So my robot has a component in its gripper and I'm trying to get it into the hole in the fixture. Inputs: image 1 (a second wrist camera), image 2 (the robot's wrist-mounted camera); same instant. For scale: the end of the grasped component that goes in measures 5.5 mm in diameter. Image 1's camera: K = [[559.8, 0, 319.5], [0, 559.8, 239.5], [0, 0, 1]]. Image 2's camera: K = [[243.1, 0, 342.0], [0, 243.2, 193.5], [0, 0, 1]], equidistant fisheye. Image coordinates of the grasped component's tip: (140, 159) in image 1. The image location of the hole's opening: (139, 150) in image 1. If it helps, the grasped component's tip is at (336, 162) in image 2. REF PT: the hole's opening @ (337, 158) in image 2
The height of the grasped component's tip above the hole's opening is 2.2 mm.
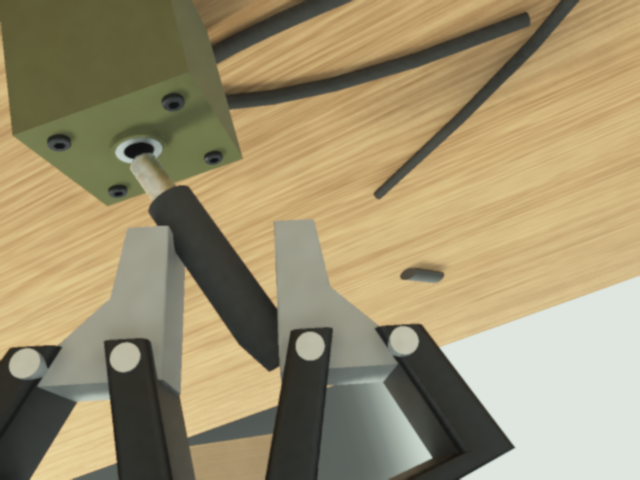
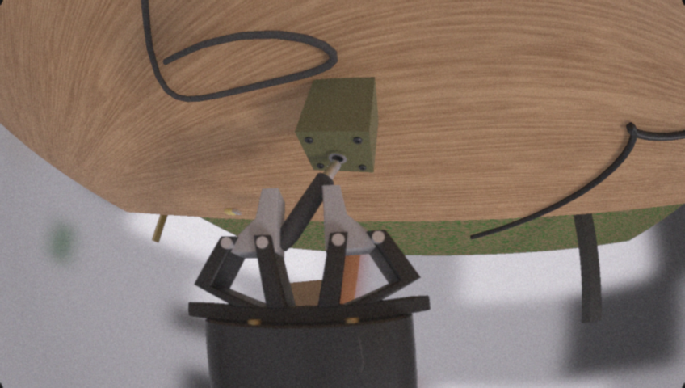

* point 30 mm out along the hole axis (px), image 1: (167, 288)
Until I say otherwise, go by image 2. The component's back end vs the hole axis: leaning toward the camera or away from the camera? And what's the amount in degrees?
0 degrees
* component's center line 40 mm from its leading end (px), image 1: (254, 321)
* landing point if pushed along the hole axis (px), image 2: (337, 158)
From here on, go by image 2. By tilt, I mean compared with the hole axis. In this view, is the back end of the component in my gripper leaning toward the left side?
Yes
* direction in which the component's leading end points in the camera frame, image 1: [-0.59, -0.76, 0.26]
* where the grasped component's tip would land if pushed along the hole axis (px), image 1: (138, 150)
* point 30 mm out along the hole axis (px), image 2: (326, 215)
